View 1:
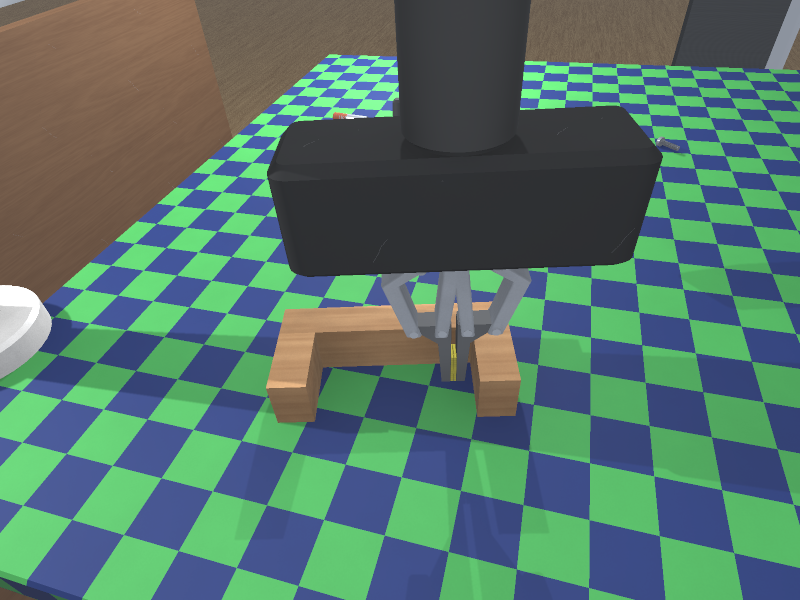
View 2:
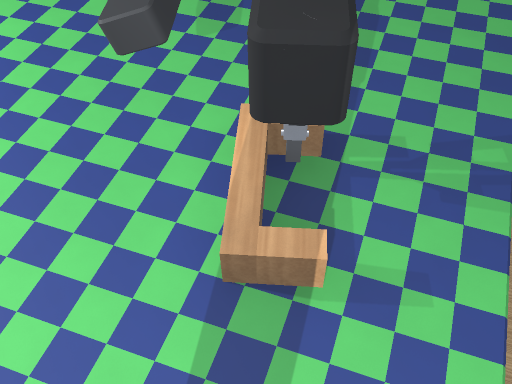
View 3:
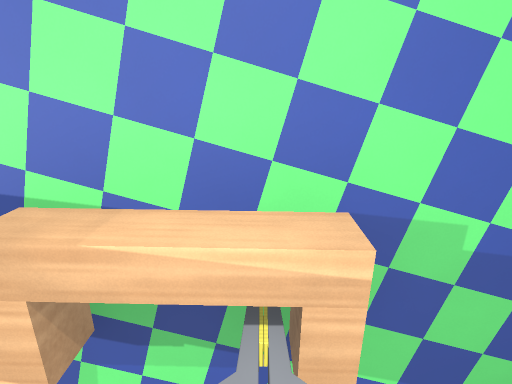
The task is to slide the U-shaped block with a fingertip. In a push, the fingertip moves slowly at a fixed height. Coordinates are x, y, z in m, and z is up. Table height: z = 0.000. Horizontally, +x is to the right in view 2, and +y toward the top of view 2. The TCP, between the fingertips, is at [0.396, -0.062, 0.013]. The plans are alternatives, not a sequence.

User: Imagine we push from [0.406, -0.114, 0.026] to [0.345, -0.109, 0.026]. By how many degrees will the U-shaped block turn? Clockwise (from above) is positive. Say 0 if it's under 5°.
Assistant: 20

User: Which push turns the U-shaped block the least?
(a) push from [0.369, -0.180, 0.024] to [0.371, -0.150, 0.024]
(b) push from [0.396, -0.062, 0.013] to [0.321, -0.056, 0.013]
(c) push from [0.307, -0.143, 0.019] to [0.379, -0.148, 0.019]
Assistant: (a)

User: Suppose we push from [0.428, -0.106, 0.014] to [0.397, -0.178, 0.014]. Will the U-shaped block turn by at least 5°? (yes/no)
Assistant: yes

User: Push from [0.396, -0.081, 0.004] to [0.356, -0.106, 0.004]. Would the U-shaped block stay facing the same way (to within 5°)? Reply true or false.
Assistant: true

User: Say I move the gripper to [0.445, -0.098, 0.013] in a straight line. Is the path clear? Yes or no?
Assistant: Yes

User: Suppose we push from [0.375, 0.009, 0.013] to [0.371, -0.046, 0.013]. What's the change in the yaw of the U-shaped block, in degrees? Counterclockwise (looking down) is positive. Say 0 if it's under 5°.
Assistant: 0
